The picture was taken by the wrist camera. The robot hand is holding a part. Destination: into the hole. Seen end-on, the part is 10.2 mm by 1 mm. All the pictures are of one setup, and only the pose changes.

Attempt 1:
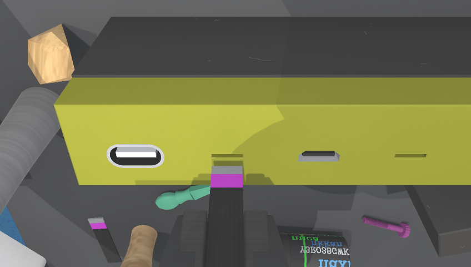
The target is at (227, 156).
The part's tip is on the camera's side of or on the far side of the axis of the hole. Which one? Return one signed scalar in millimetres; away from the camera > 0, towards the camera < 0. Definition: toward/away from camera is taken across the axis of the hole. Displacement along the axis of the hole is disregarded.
0.0
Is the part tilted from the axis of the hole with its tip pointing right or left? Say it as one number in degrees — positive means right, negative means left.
0
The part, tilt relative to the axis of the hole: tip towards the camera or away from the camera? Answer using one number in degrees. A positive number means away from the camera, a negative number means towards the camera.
0

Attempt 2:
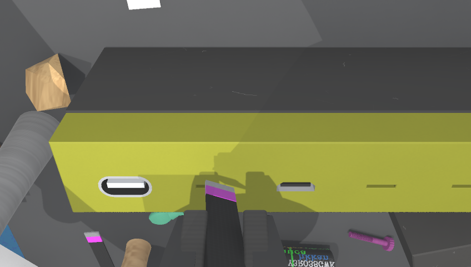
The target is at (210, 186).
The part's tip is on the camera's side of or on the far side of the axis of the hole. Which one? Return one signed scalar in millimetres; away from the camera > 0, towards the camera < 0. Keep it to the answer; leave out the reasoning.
-8.7
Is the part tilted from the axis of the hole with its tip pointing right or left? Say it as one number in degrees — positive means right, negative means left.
-3
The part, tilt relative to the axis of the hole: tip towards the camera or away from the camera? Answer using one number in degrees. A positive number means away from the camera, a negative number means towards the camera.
19

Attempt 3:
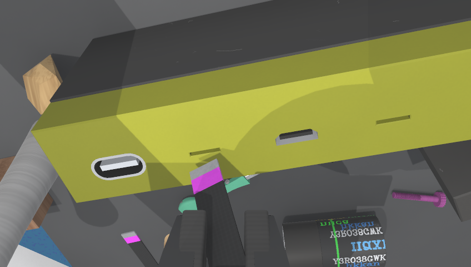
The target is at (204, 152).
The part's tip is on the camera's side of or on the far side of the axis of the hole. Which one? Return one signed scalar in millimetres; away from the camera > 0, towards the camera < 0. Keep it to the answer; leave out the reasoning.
0.1
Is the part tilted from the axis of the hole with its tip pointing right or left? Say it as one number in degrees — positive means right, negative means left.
-13
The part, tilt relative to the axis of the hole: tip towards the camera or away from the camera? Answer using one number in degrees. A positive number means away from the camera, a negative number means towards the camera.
-1

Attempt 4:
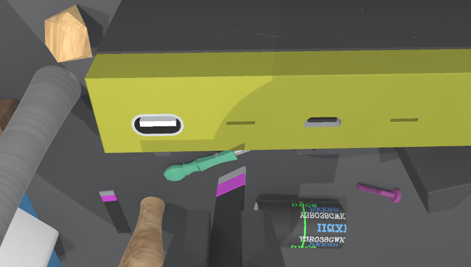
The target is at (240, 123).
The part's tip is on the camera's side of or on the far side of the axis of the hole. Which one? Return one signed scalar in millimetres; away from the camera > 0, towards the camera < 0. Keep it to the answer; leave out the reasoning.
1.6
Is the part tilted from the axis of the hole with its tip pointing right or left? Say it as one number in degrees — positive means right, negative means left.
4
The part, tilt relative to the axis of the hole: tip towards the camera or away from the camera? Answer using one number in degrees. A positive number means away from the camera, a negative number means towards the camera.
9

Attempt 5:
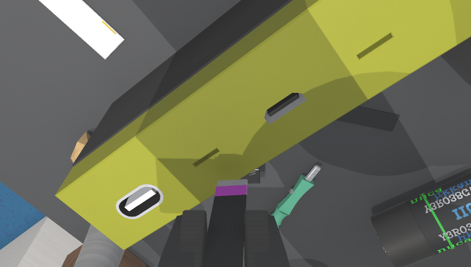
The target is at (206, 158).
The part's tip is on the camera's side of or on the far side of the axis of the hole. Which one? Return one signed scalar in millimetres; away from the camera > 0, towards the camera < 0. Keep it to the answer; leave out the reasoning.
6.8
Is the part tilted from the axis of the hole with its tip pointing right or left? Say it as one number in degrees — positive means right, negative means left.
3
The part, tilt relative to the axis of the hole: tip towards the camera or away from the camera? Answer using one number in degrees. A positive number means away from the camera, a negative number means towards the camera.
8

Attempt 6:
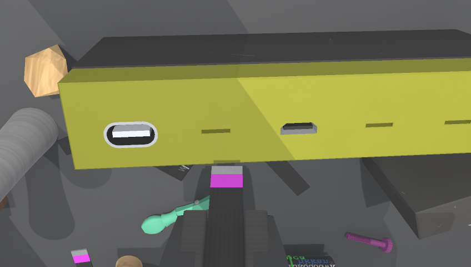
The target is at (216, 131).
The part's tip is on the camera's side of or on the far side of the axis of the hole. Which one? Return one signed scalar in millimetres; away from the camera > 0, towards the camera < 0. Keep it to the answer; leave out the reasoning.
3.6
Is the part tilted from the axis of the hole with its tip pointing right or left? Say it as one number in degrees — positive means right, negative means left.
5
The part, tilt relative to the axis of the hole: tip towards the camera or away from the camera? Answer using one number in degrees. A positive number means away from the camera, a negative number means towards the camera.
-11

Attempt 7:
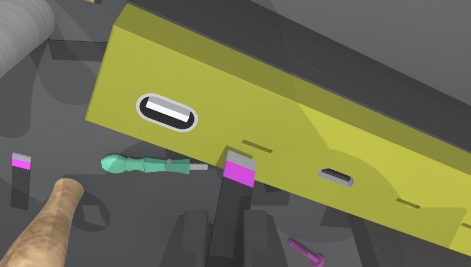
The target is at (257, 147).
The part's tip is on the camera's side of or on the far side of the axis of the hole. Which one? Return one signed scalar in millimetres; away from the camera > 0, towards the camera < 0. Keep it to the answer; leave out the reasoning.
-0.6
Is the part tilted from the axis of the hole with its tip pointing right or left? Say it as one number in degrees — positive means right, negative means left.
9
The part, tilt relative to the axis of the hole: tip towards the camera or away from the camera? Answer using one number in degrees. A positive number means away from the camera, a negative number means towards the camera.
-14

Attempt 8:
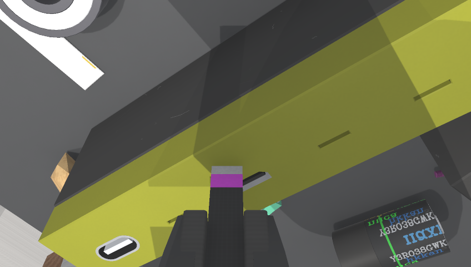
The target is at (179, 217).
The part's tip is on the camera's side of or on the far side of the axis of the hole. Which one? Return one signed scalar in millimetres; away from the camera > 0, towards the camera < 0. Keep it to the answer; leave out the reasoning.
-26.8
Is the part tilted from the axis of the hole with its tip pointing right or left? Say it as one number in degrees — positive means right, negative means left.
0
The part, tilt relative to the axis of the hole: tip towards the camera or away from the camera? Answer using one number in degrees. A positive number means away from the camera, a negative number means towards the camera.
0
